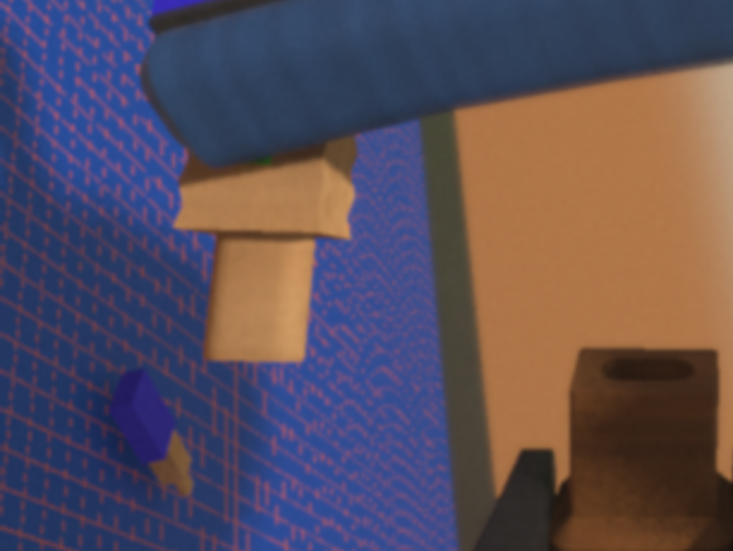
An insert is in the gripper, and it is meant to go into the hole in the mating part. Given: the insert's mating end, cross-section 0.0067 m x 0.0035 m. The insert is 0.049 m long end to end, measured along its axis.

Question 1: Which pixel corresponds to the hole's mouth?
(646,369)
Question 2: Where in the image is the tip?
(253,360)
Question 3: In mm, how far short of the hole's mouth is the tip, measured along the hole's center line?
1.6 mm
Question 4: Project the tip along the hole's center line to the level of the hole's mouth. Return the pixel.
(255,381)
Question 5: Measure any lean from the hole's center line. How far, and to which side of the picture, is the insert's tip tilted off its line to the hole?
5° to the left
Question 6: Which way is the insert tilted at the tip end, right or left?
Left
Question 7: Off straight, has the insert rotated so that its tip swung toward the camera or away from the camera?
Toward the camera
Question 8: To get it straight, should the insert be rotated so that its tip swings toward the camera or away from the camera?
Away from the camera
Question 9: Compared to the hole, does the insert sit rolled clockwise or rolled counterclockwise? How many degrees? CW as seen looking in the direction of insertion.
0°
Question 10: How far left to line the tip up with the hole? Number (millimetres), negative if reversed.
-27.1
